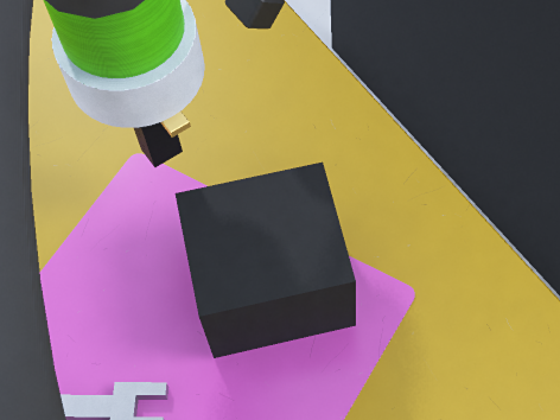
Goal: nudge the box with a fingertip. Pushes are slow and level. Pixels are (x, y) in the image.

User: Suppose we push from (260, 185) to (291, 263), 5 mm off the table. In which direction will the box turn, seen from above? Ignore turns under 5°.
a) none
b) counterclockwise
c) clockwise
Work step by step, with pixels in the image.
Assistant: In the image, it goes mostly down.
The center of mass is at (267, 261). Projected to the push's height, it's at (271, 281).
The push's line passes right of the center of mass.
Pushing down, right of the center of mass, turns it clockwise.
Answer: c
